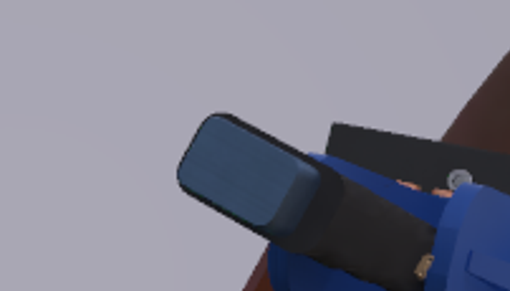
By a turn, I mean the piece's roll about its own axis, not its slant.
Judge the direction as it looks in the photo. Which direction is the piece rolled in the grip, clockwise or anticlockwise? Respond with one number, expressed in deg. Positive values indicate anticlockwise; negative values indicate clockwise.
-16
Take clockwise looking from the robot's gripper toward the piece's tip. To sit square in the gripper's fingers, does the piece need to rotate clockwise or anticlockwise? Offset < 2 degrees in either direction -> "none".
Clockwise
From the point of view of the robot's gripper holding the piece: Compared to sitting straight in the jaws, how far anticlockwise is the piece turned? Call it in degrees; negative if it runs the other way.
+16
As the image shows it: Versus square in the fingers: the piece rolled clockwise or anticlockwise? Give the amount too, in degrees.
16 degrees clockwise
